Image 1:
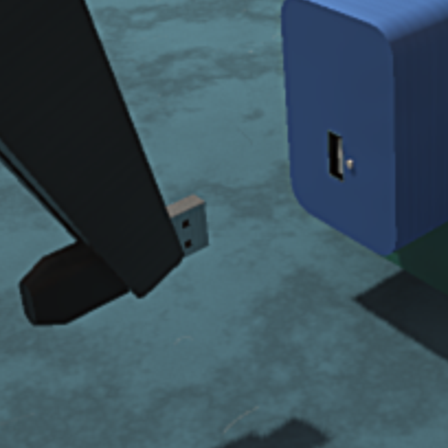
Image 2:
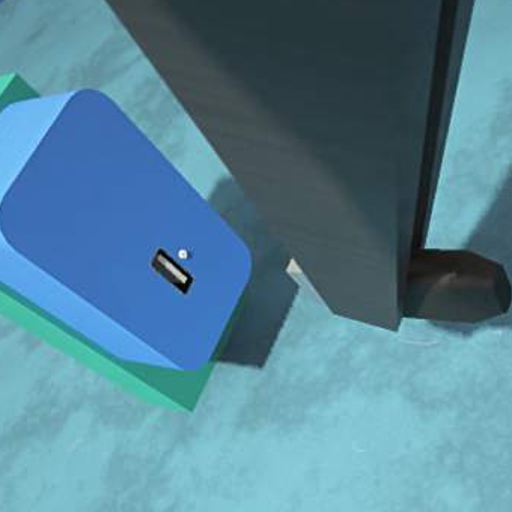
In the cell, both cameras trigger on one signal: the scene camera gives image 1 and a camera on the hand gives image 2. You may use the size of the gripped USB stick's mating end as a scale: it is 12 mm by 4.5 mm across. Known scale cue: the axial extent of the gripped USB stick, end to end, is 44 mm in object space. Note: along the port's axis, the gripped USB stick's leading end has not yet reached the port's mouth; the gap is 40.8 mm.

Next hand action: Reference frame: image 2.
It's lined up and straight, so guide it straight in.
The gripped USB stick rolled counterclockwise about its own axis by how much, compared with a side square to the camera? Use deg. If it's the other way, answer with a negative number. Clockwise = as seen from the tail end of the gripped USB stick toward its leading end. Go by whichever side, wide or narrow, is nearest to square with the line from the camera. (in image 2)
-33.6
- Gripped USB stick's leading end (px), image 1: (201, 219)
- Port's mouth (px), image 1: (335, 156)
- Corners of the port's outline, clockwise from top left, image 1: (327, 130), (341, 137), (343, 181), (329, 174)
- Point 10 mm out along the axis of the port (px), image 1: (305, 170)
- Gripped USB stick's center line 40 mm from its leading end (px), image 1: (43, 296)
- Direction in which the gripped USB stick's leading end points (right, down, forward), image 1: [0.76, -0.30, 0.57]
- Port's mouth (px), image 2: (173, 272)
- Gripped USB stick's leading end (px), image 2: (304, 279)
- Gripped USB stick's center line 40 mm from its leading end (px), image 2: (483, 288)
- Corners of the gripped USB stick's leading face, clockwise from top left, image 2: (293, 252), (322, 287), (314, 304), (285, 271)
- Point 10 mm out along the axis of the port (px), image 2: (201, 273)
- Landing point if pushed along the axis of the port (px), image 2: (173, 272)
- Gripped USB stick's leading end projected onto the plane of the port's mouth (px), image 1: (335, 156)
